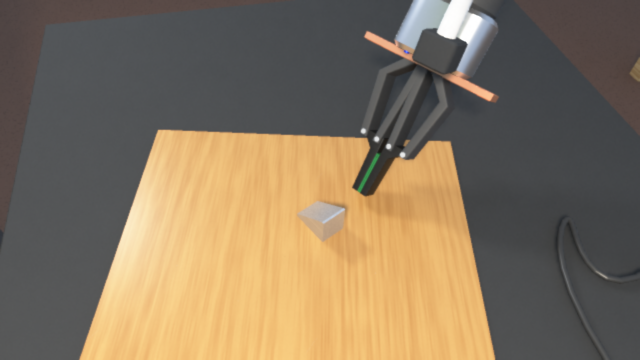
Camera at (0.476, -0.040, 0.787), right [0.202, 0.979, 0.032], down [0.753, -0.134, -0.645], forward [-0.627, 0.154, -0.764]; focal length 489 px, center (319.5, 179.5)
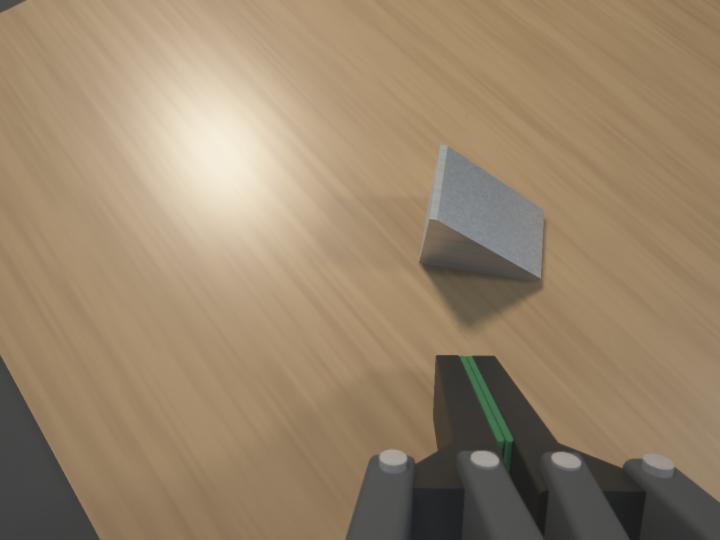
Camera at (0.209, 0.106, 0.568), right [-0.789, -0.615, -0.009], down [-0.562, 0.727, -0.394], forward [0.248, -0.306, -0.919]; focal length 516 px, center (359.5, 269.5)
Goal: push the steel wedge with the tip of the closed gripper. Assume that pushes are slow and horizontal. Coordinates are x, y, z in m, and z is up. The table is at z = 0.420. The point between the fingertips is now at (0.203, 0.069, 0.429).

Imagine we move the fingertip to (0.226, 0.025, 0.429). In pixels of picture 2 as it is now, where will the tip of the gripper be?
(482, 224)

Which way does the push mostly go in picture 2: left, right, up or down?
up

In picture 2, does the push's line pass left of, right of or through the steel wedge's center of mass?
Right of it

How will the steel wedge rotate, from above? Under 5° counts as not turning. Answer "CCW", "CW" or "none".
CCW

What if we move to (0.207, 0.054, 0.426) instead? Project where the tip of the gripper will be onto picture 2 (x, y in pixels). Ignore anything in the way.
(480, 338)

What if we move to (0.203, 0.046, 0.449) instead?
(531, 296)

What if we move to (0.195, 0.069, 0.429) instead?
(491, 408)

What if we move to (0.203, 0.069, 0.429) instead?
(465, 386)
